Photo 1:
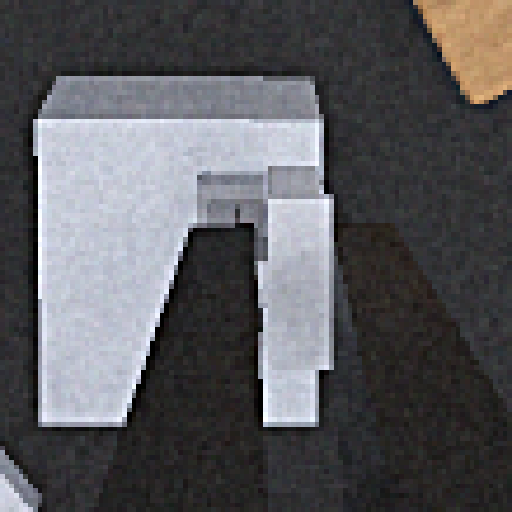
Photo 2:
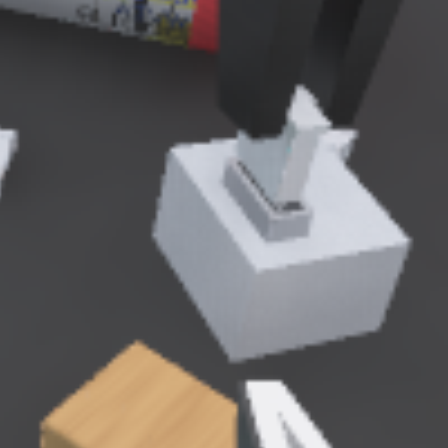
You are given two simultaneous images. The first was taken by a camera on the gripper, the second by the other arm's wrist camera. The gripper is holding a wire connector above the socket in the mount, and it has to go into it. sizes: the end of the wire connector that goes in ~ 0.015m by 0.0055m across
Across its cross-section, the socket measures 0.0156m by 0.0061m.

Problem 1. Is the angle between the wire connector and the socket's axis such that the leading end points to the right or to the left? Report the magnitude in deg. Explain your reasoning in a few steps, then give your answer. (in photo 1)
Leading end at (292, 235)
10 mm back along its center line: (296, 263)
If it were straight, that would be at (296, 267)
The difference has a component of 0.6 px to the right
At about 10.1 px/mm, that's 0.6 / 10.1 = 0.1 mm
Its rear end leans asin(0.1 / 10) = 1° that way, so its leading end points to the left
Final answer: Left, 1 degree

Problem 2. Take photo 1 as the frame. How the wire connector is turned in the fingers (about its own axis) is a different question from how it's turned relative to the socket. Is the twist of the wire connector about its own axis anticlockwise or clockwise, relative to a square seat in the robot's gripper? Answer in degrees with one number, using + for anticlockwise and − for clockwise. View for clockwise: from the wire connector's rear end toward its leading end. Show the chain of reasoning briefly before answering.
Across its leading end, its midline runs from (266, 235) to (318, 234)
Square in the fingers, that would run from (266, 235) to (318, 234)
So it's rolled about 0°
Final answer: 0

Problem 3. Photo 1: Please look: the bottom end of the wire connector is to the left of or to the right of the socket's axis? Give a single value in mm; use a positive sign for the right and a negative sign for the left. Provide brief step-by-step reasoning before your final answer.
Leading end at (292, 235), socket at (236, 266)
Gap along the axis ≈ 7.6 mm
Pushed straight in, it lands at (289, 213)
Its miss has a component of 55.9 px to the right
Scale that way ≈ 9.01 px/mm
Offset = 55.9 / 9.01 = 6.2 mm
Final answer: 6.2

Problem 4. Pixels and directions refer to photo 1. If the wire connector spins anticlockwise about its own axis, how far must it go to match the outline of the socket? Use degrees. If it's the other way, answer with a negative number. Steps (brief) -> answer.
Across its leading end, its midline runs from (266, 235) to (318, 234)
Matched to the socket, that would run from (266, 235) to (318, 235)
So it's rolled about 1° anticlockwise
Final answer: -1

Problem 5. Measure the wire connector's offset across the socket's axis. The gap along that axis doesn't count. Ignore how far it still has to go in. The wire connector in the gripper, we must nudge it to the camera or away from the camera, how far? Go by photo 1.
Away from the camera, 5.7 mm.

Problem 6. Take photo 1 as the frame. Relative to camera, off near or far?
Near
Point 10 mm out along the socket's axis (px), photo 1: (237, 299)
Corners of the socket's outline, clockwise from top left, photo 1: (209, 197), (265, 198), (263, 333), (208, 333)
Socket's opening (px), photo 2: (269, 184)
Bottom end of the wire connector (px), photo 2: (266, 175)
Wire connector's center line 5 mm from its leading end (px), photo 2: (273, 152)
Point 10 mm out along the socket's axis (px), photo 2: (281, 139)
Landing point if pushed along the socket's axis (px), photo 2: (257, 210)
